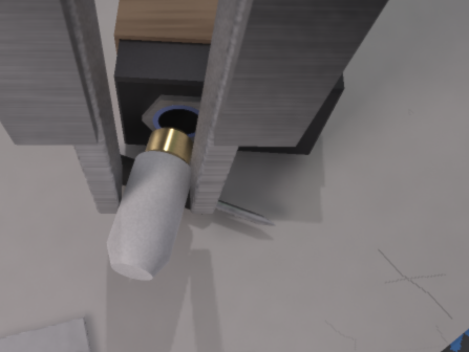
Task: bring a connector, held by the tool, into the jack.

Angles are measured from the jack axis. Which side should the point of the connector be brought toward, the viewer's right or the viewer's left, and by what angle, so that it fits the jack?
The viewer's left, 11°
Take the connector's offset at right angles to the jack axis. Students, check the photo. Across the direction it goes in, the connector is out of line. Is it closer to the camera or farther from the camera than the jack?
Closer
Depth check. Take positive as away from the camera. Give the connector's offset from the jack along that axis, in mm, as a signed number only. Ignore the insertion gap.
-5
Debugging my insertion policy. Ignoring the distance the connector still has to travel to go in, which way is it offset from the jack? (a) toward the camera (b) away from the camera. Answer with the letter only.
a
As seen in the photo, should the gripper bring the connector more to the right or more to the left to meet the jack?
It should bring it more to the right.
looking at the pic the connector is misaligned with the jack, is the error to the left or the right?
to the left
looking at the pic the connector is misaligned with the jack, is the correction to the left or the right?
to the right
